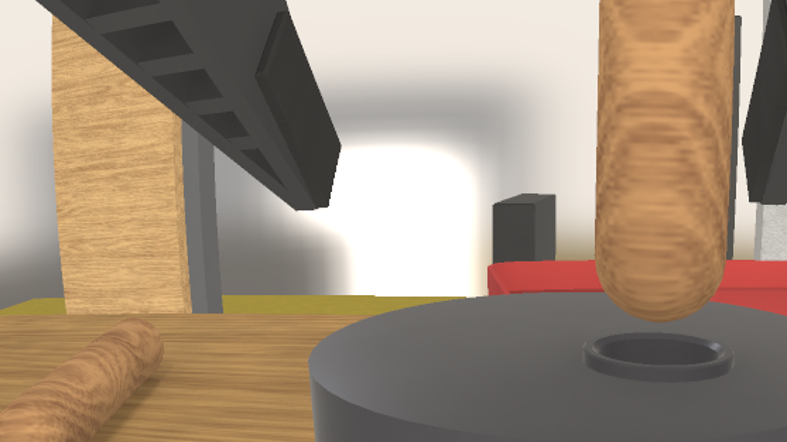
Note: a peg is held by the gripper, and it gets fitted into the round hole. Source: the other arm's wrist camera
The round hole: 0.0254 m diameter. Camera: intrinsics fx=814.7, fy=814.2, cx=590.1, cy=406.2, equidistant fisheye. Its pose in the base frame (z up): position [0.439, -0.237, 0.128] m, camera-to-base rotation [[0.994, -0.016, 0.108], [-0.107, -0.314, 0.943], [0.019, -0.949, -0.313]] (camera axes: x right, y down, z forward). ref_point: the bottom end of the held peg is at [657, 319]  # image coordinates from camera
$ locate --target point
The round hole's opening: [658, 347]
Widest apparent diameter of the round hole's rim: 122 px
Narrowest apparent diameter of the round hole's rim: 30 px
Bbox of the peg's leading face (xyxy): [645, 317, 670, 322]
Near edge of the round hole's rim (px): [658, 363]
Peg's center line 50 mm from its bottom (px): [666, 46]
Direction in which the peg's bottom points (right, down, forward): [-0.02, 0.95, 0.31]
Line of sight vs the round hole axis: 76.0°
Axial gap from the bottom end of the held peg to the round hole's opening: 9 mm
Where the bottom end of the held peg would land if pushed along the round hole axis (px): [655, 368]
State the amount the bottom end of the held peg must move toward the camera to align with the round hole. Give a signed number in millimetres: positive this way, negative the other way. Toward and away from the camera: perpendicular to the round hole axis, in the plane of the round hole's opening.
-17
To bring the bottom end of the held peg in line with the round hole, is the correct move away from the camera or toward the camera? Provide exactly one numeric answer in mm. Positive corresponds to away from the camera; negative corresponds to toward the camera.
17
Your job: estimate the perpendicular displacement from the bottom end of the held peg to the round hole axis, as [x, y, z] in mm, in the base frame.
[3.6, 16.2, 0.0]
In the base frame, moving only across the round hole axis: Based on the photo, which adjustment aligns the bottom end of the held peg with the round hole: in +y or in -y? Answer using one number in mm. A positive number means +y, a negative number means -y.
16
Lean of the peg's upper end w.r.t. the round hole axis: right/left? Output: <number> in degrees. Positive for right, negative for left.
0.0
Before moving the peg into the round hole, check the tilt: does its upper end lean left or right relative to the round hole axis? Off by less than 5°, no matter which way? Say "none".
none
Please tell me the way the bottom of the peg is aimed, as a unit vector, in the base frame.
[0.00, 0.00, -1.00]
